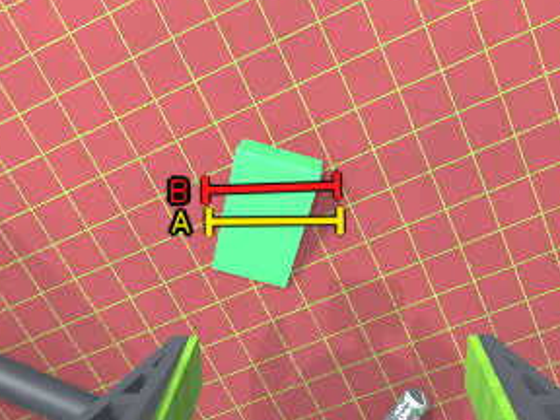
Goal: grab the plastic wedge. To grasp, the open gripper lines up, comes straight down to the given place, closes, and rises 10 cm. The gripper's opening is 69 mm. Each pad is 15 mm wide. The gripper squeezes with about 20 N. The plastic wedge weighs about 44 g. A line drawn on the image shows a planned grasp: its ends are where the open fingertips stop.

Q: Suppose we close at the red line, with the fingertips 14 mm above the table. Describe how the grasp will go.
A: It's held firmly, and lifts cleanly.
